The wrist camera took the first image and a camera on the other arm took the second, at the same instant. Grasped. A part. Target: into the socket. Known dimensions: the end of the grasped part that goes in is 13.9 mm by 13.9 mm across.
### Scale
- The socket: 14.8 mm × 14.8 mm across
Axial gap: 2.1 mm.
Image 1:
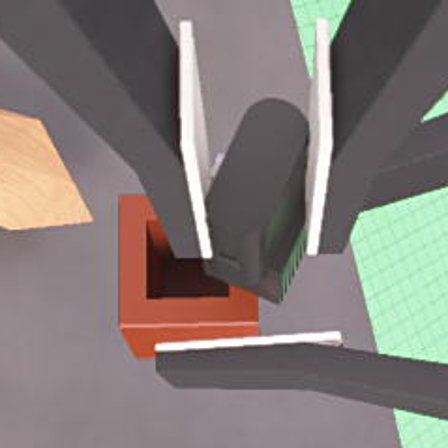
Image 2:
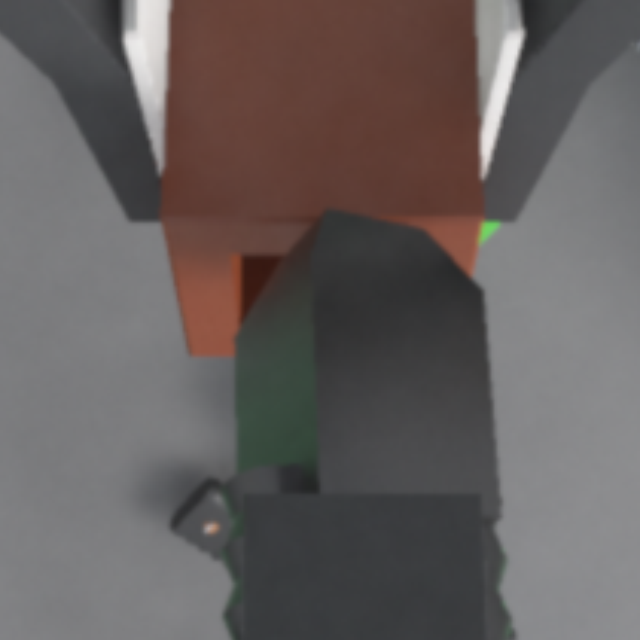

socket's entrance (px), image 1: [187, 258]
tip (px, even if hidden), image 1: [259, 264]
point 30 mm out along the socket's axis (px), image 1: [169, 184]
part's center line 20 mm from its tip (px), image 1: [258, 223]
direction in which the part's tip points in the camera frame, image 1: [0.00, 0.12, 0.99]
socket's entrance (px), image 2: [322, 296]
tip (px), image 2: [352, 242]
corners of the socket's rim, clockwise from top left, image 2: [229, 253], [415, 253], [405, 334], [239, 334]
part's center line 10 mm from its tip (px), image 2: [358, 363]
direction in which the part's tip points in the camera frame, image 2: [-0.04, -0.95, 0.31]
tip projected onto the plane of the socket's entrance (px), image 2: [351, 218]
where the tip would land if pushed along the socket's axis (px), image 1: [259, 268]
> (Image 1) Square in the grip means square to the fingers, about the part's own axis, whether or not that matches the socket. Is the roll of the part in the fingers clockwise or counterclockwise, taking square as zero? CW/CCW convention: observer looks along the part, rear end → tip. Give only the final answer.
clockwise
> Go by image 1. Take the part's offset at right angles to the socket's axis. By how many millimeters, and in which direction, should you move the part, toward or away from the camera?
3.6 mm away from the camera
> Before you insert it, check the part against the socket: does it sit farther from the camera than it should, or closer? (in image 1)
Closer
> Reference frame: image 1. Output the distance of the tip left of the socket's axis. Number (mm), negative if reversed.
-12.5
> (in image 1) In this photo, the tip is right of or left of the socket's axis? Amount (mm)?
12.5 mm right
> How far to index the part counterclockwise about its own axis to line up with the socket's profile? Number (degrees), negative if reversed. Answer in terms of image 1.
25
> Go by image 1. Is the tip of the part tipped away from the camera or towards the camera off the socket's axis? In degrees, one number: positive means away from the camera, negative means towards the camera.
2
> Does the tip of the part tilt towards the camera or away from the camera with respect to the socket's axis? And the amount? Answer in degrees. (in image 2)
0 degrees
